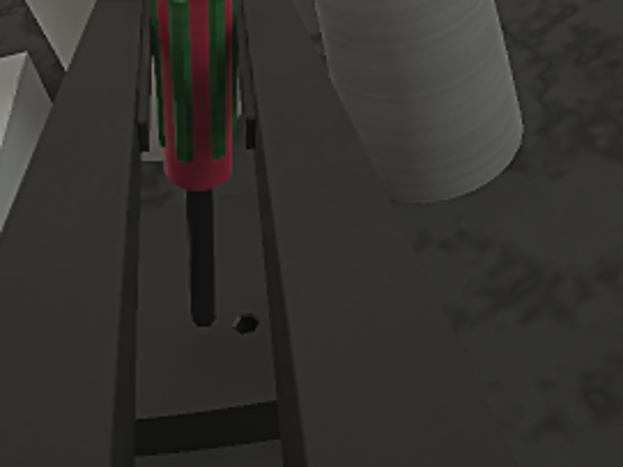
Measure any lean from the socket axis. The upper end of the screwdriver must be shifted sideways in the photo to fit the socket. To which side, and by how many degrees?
Left, 15°
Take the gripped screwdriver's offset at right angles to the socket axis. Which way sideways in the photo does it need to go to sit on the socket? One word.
right
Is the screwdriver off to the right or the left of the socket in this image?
The left
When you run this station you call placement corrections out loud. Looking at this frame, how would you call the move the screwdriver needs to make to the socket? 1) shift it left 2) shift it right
2
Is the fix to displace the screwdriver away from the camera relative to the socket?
Yes
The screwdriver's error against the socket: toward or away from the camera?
Toward
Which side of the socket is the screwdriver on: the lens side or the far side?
the lens side
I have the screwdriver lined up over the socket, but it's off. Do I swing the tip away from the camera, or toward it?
Toward the camera.
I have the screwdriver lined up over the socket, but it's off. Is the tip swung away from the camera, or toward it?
Away from the camera.
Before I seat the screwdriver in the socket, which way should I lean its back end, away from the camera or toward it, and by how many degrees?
Away from the camera, by 7 degrees.
